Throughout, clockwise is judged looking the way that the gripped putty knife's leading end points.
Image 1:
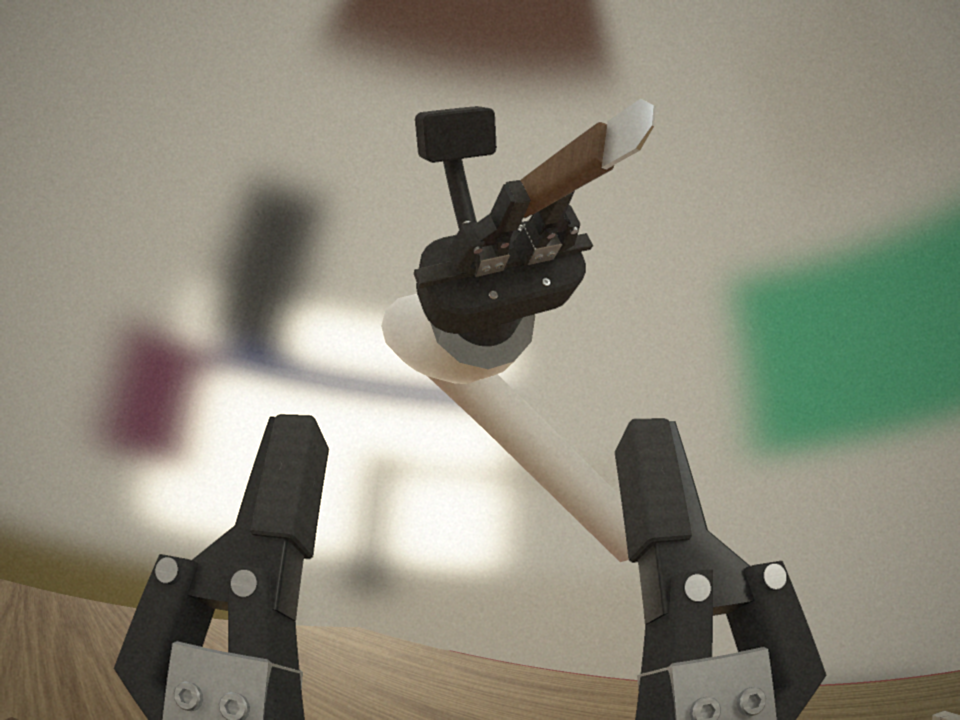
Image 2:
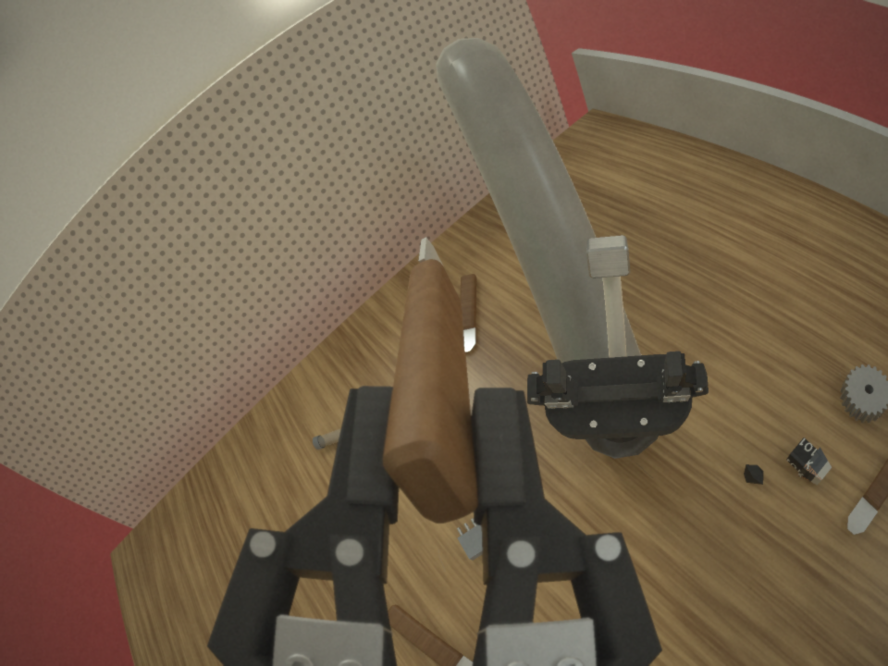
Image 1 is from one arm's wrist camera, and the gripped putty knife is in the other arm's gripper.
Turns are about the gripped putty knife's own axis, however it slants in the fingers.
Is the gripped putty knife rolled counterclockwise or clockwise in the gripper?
counterclockwise
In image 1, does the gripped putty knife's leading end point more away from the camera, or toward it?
toward
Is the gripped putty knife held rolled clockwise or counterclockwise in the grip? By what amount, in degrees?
26 degrees counterclockwise
